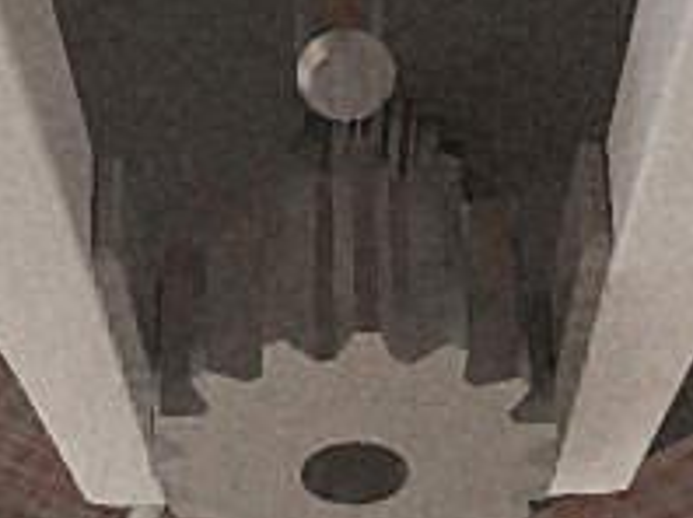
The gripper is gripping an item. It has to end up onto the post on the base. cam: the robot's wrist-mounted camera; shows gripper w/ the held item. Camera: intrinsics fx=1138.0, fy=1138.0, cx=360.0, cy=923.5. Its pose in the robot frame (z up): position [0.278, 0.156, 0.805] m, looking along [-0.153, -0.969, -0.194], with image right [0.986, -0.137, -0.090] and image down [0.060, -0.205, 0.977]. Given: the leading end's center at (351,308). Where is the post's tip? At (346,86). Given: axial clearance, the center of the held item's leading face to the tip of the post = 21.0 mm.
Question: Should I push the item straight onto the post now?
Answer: Yes. It's lined up and straight, so push it straight on.
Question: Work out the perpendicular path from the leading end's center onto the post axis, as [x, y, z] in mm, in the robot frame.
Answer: [-0.1, 0.0, 0.0]
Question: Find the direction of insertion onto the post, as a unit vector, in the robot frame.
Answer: [-0.11, 0.02, -0.99]
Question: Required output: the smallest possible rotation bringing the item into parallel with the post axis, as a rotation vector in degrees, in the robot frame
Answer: [0, 0, 0]
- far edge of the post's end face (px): (346,119)
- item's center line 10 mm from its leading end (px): (353,420)
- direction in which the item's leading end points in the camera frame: [-0.02, -0.98, 0.19]
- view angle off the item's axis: 50.4°
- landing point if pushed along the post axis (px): (346,86)
